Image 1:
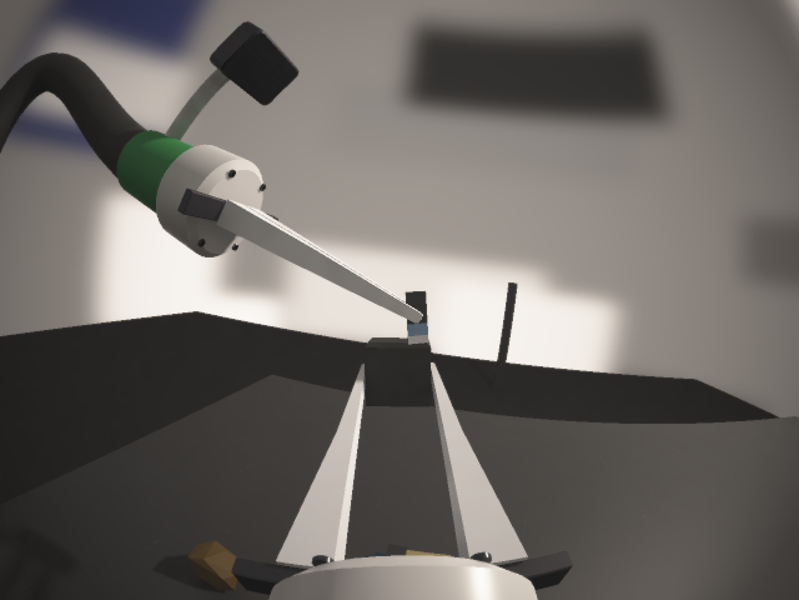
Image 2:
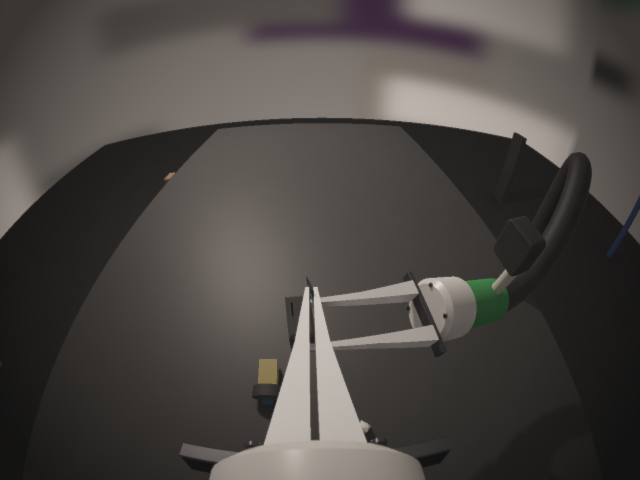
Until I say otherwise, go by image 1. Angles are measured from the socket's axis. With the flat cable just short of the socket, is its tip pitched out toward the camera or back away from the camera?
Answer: Out toward the camera
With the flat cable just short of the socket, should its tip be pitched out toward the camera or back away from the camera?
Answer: Back away from the camera
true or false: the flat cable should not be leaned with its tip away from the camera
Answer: false
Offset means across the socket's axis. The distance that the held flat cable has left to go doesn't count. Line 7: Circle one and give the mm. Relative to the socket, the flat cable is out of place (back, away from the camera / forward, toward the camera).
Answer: Forward, toward the camera, 15.1 mm
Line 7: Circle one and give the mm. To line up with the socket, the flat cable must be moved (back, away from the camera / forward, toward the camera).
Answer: Back, away from the camera, 15.1 mm
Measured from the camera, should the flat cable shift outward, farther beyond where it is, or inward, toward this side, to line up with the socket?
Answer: Outward
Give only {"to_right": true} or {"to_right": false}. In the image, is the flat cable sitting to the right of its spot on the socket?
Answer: {"to_right": true}
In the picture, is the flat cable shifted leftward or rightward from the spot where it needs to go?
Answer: It's shifted rightward.
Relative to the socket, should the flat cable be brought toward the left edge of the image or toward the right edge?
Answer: It should be brought toward the left edge.
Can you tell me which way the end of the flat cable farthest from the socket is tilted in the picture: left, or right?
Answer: Left
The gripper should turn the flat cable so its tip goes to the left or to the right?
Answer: So the tip goes to the left.
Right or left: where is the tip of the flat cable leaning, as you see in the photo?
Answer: right
